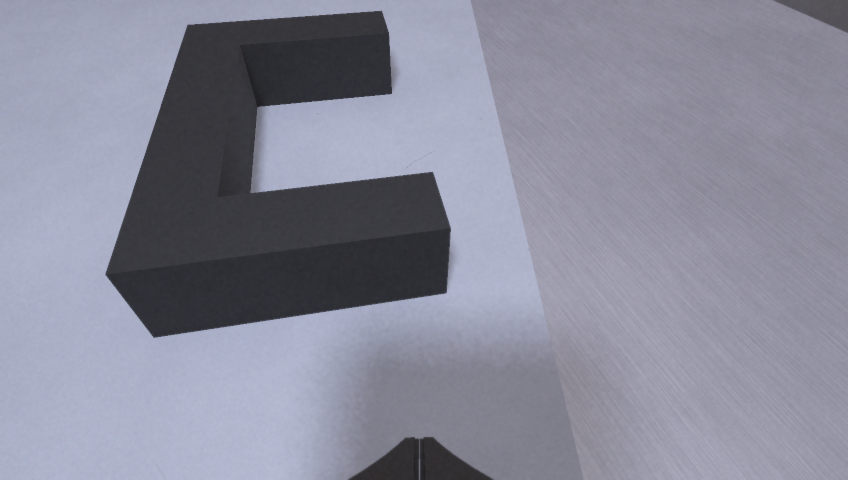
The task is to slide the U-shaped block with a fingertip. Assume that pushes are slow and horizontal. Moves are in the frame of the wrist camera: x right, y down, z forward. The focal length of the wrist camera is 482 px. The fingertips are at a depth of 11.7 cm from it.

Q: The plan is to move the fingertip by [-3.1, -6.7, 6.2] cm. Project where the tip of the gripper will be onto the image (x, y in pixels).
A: [336, 203]

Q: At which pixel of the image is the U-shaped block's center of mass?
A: [264, 139]

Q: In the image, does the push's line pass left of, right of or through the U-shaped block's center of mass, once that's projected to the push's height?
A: Right of it

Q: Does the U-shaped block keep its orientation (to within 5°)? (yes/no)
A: no
